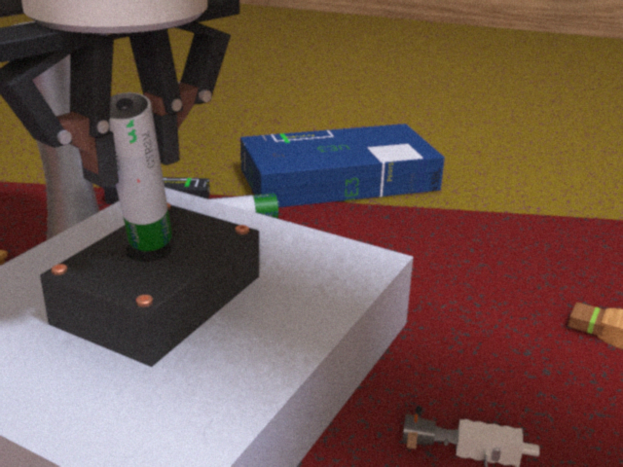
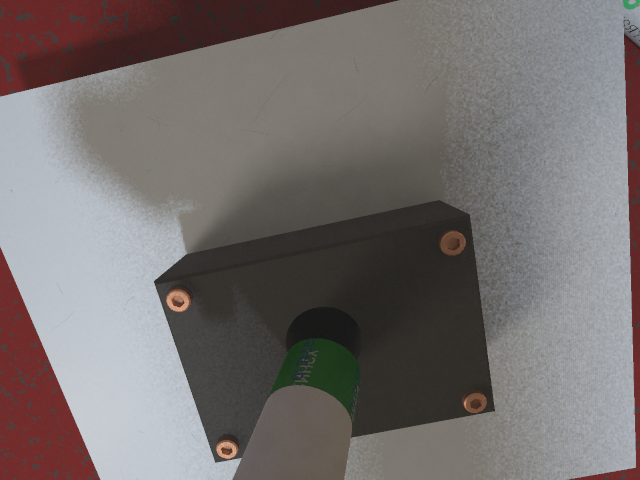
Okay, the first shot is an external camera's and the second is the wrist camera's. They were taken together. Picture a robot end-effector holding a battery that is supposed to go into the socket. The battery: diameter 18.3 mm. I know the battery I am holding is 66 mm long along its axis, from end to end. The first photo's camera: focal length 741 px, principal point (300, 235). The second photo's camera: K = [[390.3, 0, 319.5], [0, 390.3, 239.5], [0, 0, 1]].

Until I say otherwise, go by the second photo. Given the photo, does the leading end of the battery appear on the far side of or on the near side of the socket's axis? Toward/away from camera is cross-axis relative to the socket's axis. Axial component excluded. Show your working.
The second photo: tip at (322, 369), socket at (324, 342)
The first photo: tip at (150, 236), socket at (148, 249)
Let g be the gap along the axis, d the offset away from the second photo's camera, and s the offset to the right in the second photo
s ≈ -0.5 mm
In the second photo it looks 6.1 mm out along the axis: 0.48 g + 0.88 d = 6.1
In the first photo it looks 5.6 mm out along the axis: 0.87 g - 0.39 d + 0.29 s = 5.6
Solving: g = 7.8 mm, d = 2.7 mm
Answer: Far side
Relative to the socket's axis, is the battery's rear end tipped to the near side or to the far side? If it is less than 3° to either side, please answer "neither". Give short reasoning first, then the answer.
Tip at (322, 369)
20 mm back along its center line: (301, 440)
If it were straight, that would be at (323, 428)
The difference has a component of 14.0 px to the far side
At about 4.49 px/mm, that's 14.0 / 4.49 = 3.1 mm
Its rear end leans asin(3.1 / 20) = 9° that way, so its tip points to the near side
Answer: Far side
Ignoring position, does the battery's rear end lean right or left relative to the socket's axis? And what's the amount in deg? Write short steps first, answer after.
Tip at (322, 369)
20 mm back along its center line: (301, 440)
If it were straight, that would be at (323, 428)
The difference has a component of 22.1 px left
At about 5.28 px/mm, that's 22.1 / 5.28 = 4.2 mm
Its rear end leans asin(4.2 / 20) = 12° that way, so its tip points right
Answer: Left, 12°
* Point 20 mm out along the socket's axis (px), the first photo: (144, 208)
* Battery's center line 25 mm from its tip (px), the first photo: (141, 190)
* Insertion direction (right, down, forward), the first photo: [-0.02, 0.88, 0.48]
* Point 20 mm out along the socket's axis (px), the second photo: (325, 390)
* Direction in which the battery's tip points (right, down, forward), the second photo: [0.21, -0.39, 0.90]
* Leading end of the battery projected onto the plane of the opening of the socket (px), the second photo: (322, 351)
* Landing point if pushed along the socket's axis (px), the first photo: (151, 252)
